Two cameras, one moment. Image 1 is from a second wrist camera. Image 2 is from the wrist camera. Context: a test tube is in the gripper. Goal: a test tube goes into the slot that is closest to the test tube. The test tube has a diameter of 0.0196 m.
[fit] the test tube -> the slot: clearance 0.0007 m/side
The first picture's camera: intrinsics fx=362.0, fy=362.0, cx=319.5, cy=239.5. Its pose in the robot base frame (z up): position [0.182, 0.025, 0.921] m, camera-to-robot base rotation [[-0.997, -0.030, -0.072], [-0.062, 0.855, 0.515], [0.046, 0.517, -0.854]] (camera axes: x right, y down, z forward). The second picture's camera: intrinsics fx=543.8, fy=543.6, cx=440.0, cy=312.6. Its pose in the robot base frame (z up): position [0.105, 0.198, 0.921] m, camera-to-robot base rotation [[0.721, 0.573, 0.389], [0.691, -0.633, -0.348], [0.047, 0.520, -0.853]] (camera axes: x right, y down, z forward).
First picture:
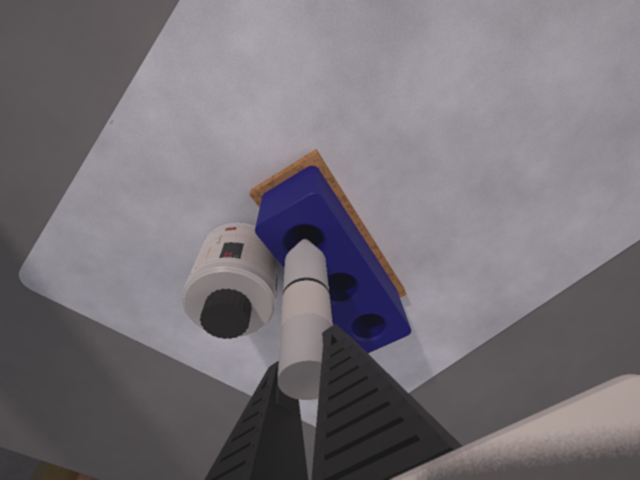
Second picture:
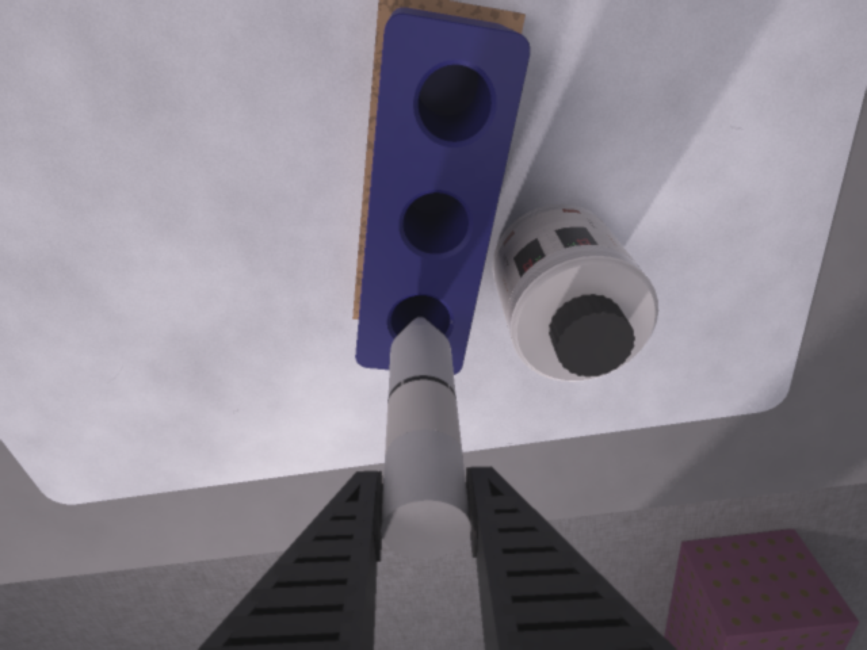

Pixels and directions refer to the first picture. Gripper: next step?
It's lined up and straight, so guide it straight in.
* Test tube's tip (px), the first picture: (304, 243)
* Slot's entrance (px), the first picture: (304, 243)
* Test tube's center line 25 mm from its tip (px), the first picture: (305, 271)
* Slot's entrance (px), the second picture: (420, 322)
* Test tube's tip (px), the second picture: (420, 323)
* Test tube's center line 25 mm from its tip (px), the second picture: (421, 365)
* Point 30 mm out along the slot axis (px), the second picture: (422, 375)
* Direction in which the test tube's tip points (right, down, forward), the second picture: [-0.05, -0.52, 0.85]
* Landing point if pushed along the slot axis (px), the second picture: (420, 322)
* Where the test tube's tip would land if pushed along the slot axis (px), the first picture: (304, 243)
